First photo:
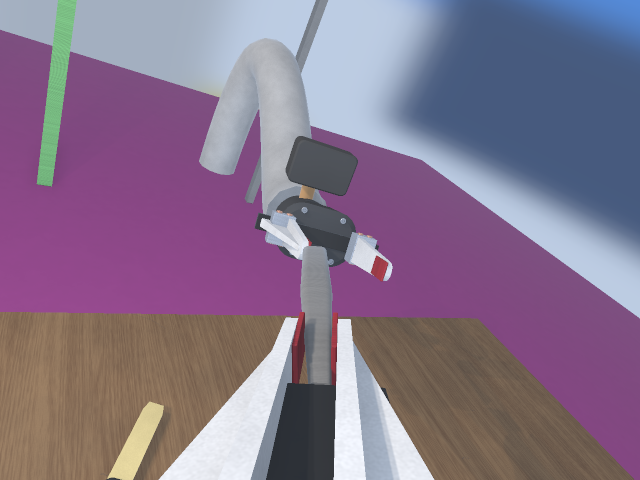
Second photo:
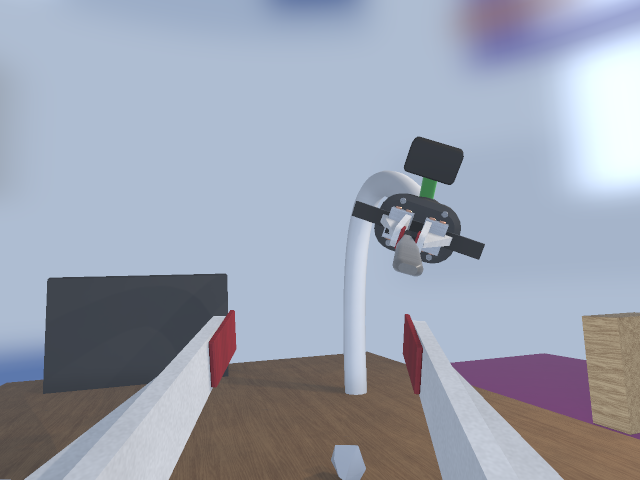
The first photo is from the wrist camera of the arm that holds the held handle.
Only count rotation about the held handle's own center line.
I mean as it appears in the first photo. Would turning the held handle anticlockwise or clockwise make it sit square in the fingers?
Anticlockwise
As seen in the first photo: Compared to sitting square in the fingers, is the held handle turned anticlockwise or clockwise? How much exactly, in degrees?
Clockwise, 4°
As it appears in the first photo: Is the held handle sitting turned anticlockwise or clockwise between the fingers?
Clockwise
